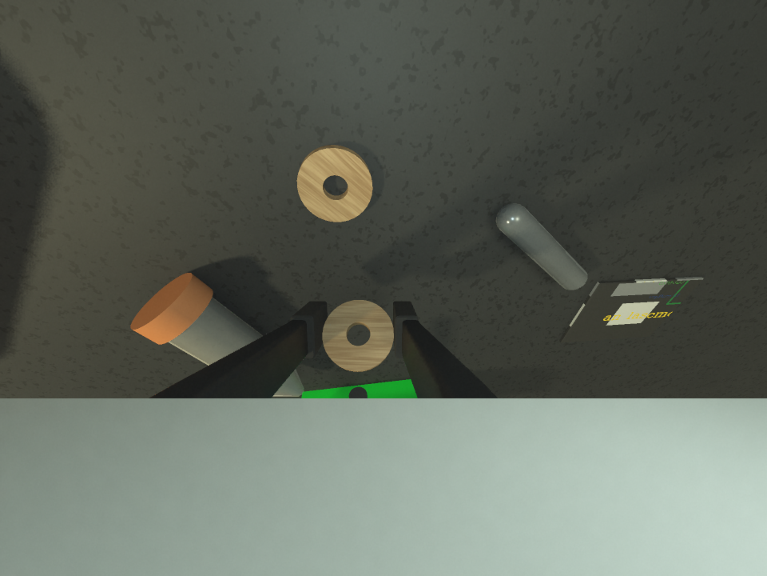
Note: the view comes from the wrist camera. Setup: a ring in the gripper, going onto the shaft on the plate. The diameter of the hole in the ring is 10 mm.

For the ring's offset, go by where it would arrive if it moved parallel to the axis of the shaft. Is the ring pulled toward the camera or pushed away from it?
pushed
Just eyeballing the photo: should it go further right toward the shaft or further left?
It should go further left.
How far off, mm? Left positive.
-4 mm
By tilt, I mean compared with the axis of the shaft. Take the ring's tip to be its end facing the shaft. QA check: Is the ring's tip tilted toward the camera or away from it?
The tip is tilted 29° away from the camera.
